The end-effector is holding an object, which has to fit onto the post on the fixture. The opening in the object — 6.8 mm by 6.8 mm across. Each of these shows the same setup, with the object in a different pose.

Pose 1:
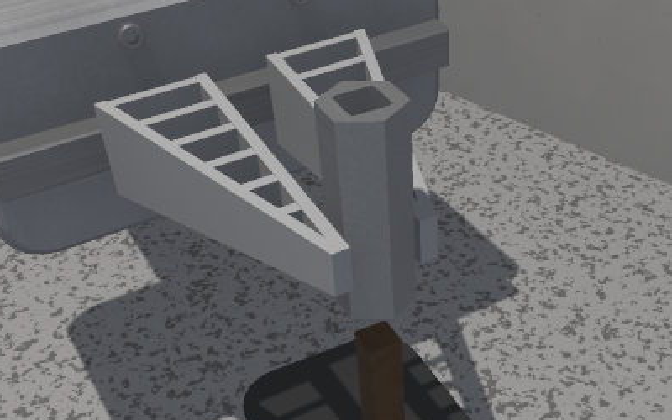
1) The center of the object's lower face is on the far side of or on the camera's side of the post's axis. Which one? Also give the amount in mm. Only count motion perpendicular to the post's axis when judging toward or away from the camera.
0.2 mm to the far side

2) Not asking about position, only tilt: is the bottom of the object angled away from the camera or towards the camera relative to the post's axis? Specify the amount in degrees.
0°

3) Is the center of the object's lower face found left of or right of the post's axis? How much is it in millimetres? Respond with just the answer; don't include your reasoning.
0.1 mm left
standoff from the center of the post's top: 8.4 mm

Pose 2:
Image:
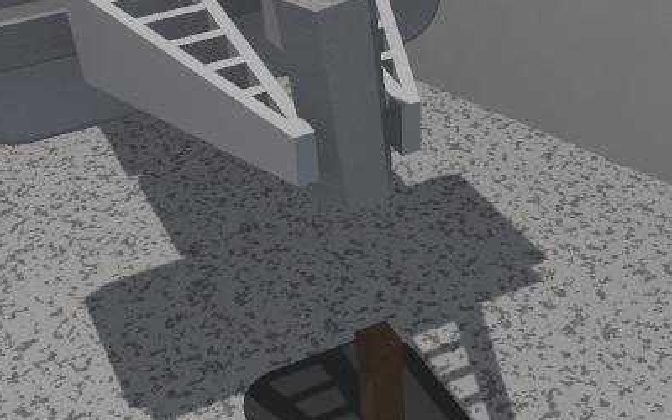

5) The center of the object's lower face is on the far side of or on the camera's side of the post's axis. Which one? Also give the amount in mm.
5.0 mm to the far side

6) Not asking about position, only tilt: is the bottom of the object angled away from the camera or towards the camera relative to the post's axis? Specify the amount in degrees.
13° away

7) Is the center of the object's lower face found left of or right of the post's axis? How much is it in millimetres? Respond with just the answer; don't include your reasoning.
2.2 mm left
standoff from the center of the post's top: 28.5 mm

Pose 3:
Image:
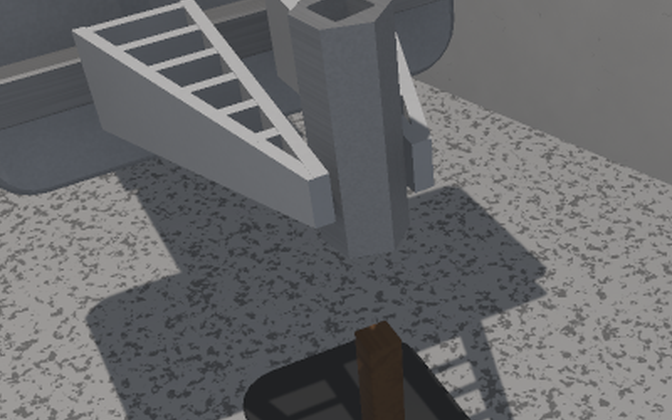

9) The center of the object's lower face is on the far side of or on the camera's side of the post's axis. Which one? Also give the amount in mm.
2.3 mm to the camera's side

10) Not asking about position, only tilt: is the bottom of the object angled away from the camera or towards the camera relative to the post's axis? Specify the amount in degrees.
1° away

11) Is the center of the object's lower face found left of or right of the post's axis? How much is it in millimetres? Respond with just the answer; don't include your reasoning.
0.8 mm left
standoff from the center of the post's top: 23.7 mm

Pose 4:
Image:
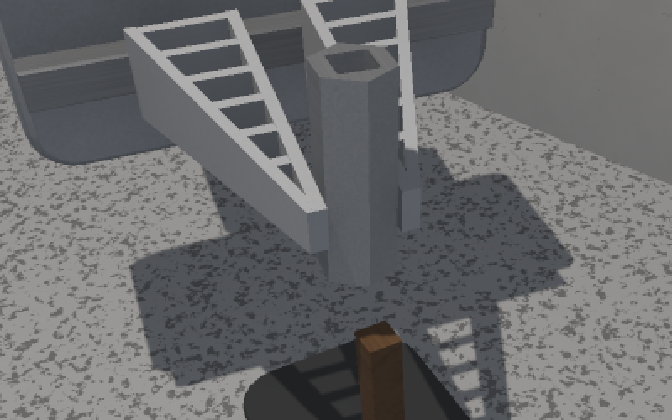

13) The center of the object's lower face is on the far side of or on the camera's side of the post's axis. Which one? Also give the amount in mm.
6.0 mm to the far side

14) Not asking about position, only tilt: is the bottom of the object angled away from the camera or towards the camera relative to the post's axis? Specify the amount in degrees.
1° towards

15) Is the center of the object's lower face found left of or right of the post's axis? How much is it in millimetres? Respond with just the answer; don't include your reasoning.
2.8 mm left
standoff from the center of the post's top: 11.3 mm

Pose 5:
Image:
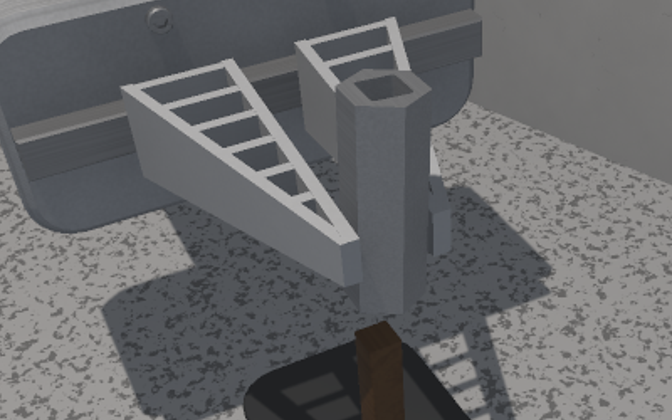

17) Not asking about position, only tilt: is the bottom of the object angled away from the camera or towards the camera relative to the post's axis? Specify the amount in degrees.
2° towards

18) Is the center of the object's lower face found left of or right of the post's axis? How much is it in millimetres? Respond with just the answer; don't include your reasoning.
1.5 mm right
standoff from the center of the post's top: 9.7 mm

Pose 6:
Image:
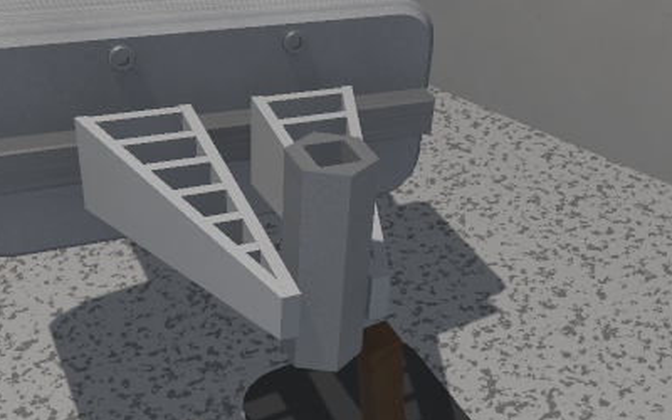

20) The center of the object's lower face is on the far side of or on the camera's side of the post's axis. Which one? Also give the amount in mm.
3.9 mm to the camera's side

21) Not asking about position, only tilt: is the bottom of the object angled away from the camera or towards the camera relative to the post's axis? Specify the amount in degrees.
3° towards

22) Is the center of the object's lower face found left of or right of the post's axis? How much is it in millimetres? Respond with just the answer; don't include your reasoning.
10.1 mm left
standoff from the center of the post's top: 2.1 mm

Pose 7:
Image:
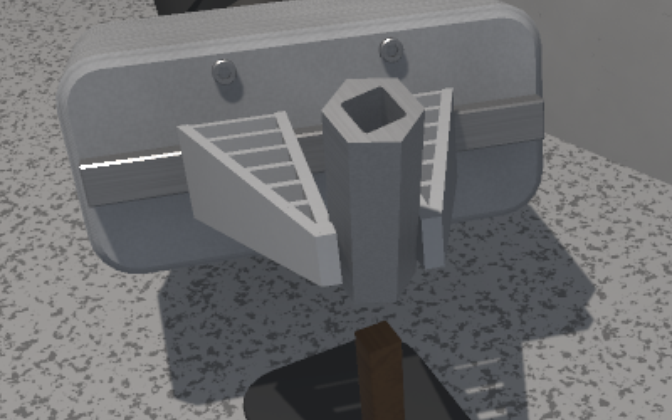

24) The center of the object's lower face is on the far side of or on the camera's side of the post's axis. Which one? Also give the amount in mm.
1.2 mm to the far side

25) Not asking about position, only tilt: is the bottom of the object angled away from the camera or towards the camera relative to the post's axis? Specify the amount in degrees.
15° away
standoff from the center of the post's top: 12.9 mm

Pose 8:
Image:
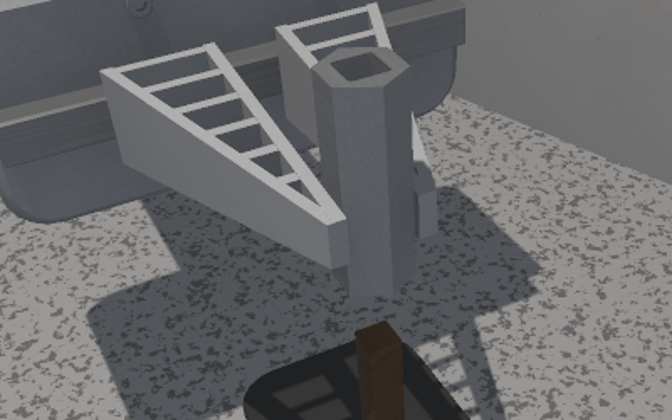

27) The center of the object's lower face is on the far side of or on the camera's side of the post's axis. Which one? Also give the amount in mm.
0.0 mm

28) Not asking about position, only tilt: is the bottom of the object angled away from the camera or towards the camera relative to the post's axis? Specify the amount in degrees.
0°

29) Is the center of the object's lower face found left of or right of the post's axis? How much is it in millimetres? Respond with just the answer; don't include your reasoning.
0.0 mm
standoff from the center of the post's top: 13.7 mm
